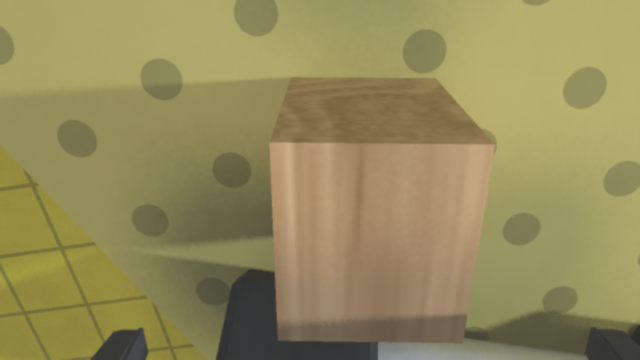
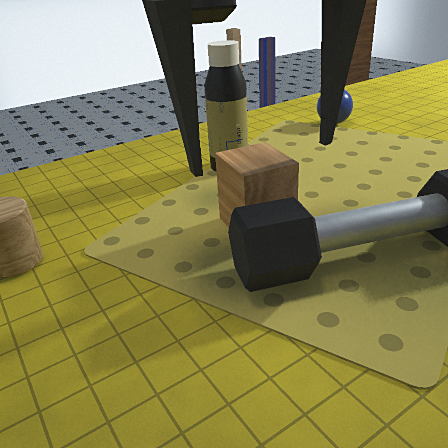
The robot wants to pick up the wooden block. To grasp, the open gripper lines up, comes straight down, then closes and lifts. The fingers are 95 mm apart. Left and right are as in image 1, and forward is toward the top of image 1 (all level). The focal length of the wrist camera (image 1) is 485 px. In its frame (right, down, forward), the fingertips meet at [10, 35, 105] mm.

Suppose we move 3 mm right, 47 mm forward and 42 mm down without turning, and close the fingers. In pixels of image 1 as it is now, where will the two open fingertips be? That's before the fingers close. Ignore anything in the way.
[186, 80] and [562, 75]

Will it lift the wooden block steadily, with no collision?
No.
